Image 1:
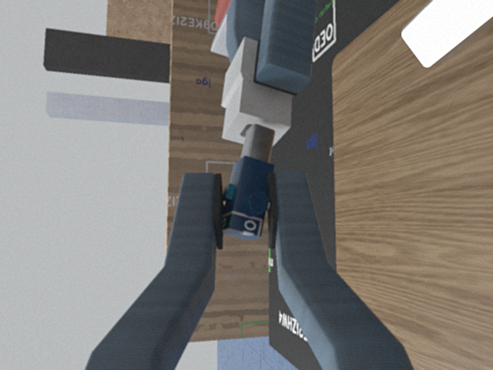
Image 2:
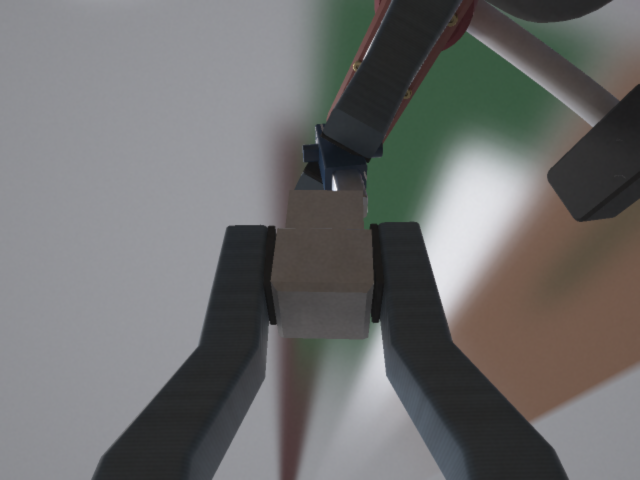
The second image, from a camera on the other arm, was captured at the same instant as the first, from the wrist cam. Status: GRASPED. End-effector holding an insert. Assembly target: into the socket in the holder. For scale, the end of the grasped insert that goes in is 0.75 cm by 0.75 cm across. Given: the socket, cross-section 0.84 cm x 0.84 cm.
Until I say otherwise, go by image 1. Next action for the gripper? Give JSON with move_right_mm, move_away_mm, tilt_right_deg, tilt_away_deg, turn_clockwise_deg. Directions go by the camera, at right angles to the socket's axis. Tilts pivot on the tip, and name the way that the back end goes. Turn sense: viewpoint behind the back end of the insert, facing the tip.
{"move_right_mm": -1.8, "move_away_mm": 6.5, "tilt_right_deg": 6, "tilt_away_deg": -8, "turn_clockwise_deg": 0}
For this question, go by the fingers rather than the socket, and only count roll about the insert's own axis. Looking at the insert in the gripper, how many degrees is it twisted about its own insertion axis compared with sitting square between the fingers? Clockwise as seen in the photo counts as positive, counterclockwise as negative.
20°
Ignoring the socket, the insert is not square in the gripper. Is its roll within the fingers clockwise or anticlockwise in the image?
Clockwise
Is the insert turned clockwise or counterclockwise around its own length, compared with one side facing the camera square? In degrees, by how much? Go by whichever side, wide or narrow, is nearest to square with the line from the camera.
clockwise, 17°
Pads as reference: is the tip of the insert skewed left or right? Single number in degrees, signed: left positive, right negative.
-13
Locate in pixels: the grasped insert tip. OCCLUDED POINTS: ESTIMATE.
(261, 130)
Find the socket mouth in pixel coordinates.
(255, 132)
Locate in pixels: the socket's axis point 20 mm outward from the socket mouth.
(249, 188)
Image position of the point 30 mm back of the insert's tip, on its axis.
(241, 224)
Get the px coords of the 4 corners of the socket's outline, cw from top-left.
(247, 123), (271, 130), (261, 141), (238, 135)
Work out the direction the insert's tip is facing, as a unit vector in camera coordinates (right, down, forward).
[0.20, -0.94, 0.28]
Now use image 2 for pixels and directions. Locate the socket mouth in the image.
(326, 215)
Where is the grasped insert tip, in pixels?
(353, 208)
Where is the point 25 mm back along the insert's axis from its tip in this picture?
(338, 152)
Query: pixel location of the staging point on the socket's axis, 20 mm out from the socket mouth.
(328, 164)
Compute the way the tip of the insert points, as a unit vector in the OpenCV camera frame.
[0.12, 0.70, -0.71]
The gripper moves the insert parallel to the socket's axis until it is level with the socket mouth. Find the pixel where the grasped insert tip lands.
(353, 217)
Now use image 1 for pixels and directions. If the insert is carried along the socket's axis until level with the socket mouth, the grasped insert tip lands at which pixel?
(261, 122)
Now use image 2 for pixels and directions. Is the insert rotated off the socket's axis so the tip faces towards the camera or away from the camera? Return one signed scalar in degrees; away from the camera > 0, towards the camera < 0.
-4
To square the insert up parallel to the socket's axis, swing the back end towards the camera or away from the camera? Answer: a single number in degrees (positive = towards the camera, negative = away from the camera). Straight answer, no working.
4
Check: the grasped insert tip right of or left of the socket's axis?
right
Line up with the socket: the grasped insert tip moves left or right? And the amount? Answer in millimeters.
left, 6.7 mm
